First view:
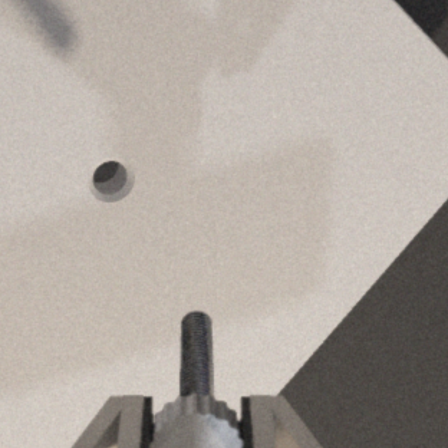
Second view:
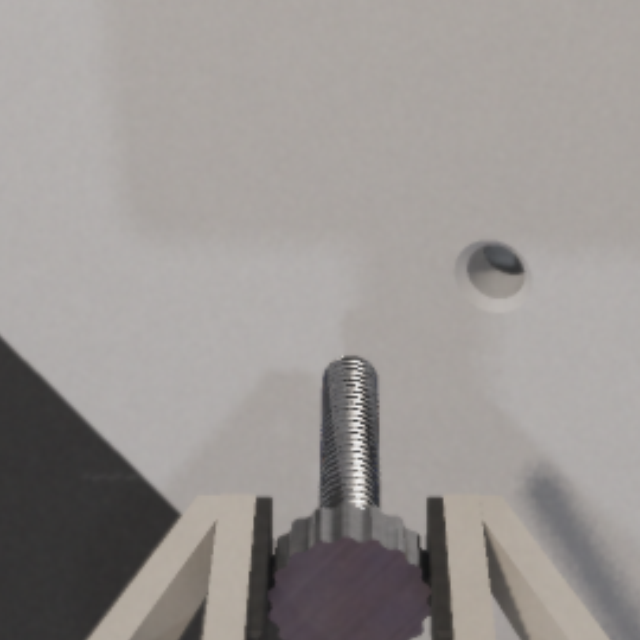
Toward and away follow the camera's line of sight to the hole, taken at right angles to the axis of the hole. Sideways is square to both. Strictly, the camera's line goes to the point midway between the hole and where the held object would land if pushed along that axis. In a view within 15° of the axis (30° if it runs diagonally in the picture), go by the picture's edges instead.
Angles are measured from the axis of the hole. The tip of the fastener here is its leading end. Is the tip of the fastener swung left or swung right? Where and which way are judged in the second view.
It's swung left.
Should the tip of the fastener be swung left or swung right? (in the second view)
It should be swung right.
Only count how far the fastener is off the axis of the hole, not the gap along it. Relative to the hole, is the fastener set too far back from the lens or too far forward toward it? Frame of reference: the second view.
Too far forward toward the lens, 7 mm.
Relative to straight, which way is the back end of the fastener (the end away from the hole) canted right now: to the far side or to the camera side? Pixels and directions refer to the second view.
Camera side
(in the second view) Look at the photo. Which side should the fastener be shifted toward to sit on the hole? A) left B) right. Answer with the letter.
B
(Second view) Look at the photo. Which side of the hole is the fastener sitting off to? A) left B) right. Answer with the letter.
A
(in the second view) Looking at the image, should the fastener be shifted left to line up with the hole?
No
